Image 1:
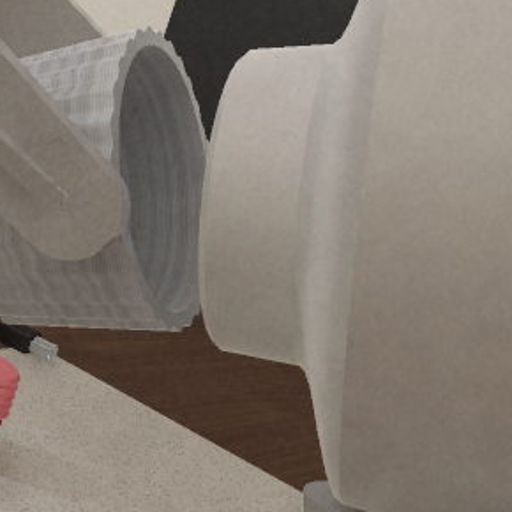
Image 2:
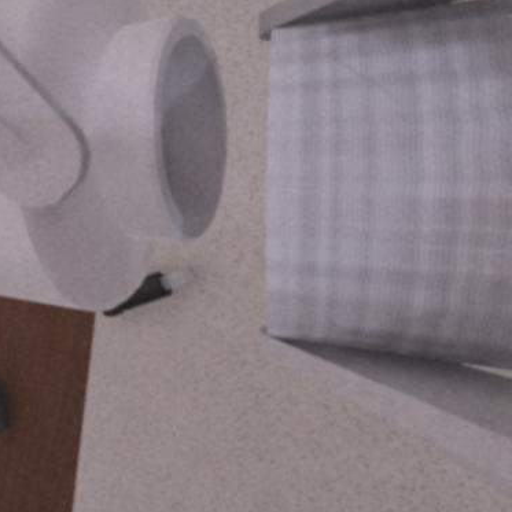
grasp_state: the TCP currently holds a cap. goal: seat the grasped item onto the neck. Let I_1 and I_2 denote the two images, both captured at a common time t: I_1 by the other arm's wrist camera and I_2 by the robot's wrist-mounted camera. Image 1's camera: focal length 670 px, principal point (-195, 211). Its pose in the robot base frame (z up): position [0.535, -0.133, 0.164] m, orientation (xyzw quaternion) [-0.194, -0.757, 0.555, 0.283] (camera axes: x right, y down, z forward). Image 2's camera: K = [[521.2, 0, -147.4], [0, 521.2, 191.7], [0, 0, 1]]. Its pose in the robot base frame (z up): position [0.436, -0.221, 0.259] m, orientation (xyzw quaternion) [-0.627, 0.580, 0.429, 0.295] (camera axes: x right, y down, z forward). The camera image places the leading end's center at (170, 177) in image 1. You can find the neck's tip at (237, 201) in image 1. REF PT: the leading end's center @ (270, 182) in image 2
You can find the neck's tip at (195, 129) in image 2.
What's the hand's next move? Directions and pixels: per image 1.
Swing the cap's back end 9° up in the image, pivoting on its leading end. Move the cap 3.1 mm down in the image and 9.8 mm closer to the camera. Then slide it straight on.
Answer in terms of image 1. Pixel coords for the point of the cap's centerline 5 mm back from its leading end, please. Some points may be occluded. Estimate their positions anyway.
(138, 181)
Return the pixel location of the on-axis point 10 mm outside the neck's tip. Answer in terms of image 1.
(160, 196)
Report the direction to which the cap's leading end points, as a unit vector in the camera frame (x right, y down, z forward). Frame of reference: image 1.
[0.71, -0.08, -0.70]
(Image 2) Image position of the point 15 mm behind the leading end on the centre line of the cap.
(399, 182)
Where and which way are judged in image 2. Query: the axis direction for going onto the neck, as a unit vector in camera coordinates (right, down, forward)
[-0.65, 0.00, 0.76]
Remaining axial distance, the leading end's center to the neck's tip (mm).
11.5 mm
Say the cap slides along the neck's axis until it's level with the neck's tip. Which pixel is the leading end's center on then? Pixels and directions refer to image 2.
(192, 183)
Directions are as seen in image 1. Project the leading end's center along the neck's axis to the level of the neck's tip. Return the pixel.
(252, 181)
